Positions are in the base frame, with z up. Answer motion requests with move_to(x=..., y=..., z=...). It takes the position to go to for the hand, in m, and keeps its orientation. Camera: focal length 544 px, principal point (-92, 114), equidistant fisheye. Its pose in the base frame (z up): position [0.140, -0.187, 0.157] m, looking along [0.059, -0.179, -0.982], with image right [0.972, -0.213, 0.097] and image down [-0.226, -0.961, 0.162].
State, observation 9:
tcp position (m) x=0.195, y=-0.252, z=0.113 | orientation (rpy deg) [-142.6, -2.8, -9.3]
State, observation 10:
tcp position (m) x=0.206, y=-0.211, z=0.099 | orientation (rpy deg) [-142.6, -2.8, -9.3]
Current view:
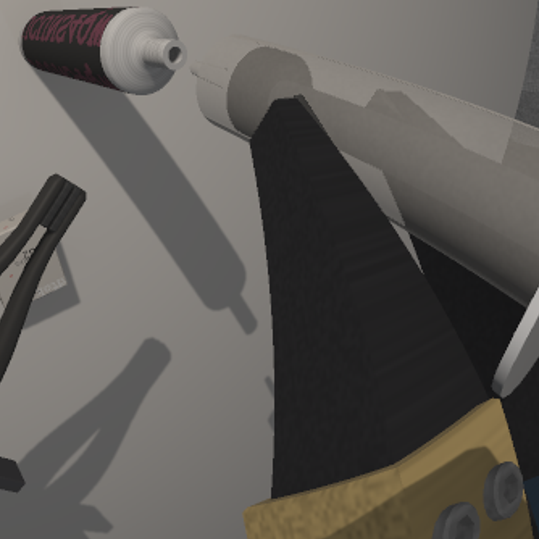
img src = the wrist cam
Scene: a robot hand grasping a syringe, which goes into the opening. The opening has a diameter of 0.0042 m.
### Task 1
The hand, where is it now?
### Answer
x=0.206, y=-0.211, z=0.099

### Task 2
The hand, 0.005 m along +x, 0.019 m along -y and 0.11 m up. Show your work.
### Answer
Now at x=0.206, y=-0.211, z=0.099
Move by x=0.005, y=-0.019, z=0.110
x: 0.206 + 0.005 = 0.211
y: -0.211 - 0.019 = -0.230
z: 0.099 + 0.110 = 0.209
So: move_to(x=0.211, y=-0.230, z=0.209)
